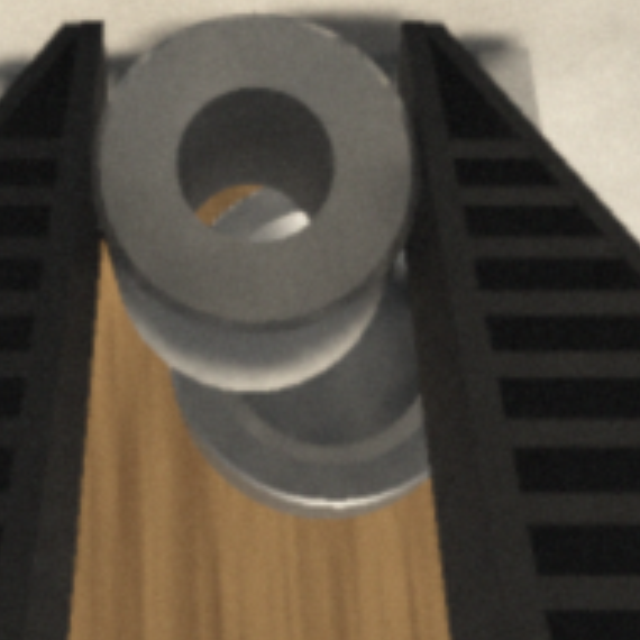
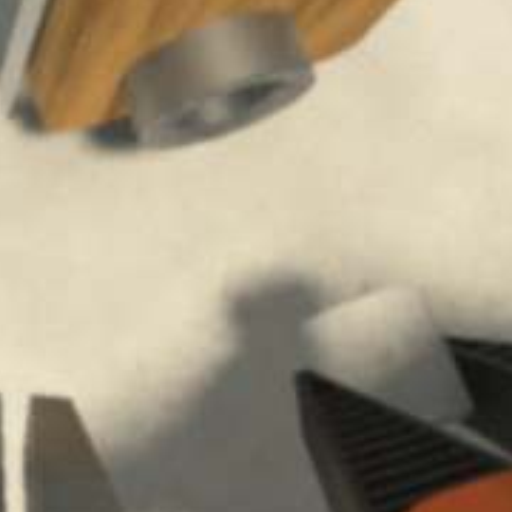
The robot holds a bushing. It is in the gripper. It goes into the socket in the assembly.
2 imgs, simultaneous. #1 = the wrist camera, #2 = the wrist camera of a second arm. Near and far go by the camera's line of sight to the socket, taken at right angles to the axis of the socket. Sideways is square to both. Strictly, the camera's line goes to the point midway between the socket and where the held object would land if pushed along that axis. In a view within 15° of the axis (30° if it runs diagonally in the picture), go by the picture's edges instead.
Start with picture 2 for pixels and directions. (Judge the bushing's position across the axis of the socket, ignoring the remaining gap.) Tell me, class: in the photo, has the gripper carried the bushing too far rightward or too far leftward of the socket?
It has carried it too far rightward.
